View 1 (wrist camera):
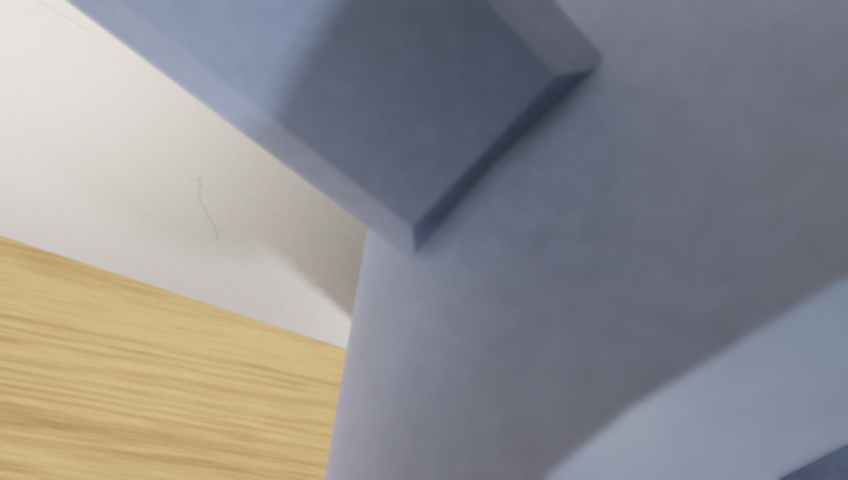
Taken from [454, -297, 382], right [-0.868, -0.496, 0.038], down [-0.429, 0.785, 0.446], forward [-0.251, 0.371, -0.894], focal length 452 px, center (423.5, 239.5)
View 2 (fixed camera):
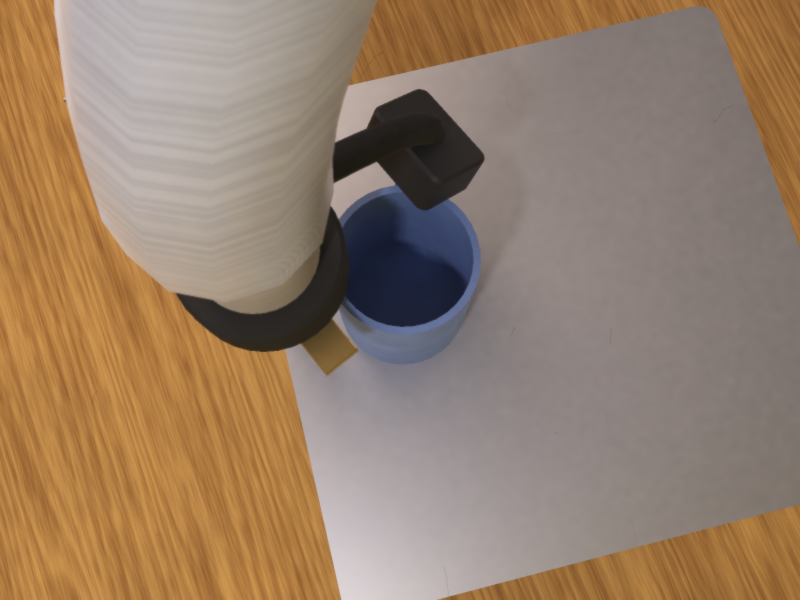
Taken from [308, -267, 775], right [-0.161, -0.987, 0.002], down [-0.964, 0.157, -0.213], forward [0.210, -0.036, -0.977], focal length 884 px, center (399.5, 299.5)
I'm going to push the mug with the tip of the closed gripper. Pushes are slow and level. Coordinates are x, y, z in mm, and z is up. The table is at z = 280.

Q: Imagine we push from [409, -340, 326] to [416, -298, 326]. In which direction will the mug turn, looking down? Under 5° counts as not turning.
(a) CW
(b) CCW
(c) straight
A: c
